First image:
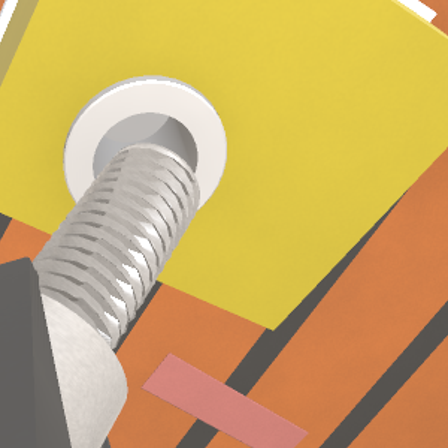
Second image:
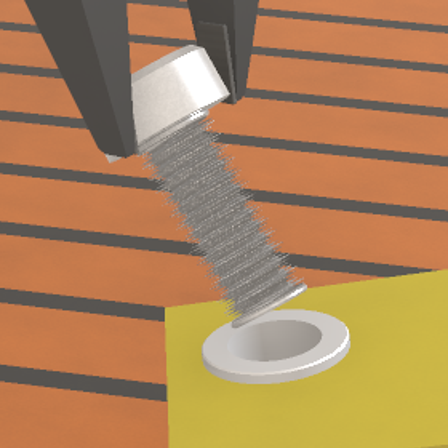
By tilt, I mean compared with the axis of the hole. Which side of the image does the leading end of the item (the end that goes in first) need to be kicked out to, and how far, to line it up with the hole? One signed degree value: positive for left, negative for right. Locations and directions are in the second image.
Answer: 21°
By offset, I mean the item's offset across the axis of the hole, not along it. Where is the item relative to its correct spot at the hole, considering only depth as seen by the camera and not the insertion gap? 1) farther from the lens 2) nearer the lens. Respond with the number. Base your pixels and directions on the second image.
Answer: 2
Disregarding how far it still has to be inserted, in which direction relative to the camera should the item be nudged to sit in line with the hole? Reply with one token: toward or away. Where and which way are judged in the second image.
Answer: away
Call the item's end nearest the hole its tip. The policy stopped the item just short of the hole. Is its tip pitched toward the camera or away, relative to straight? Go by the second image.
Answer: Its tip is pitched toward the camera.
